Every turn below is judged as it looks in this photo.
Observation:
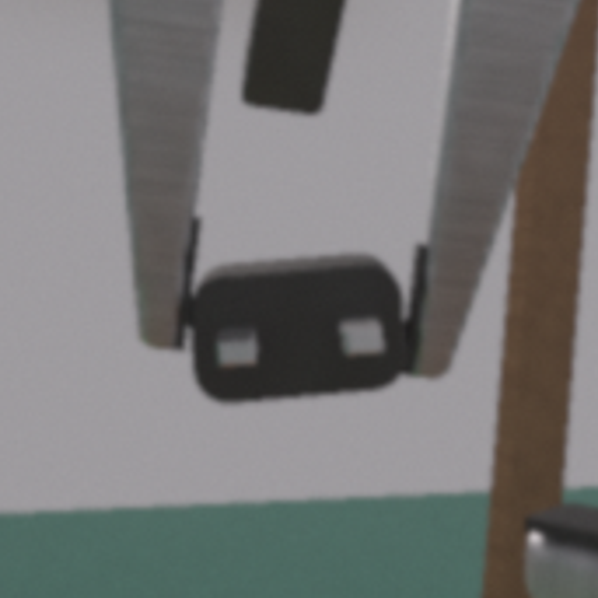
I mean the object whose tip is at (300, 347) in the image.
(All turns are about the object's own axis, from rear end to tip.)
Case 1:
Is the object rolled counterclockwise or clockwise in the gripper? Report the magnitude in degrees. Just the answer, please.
Counterclockwise, 12°
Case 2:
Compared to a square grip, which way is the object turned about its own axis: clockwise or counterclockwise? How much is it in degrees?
Counterclockwise, 12°
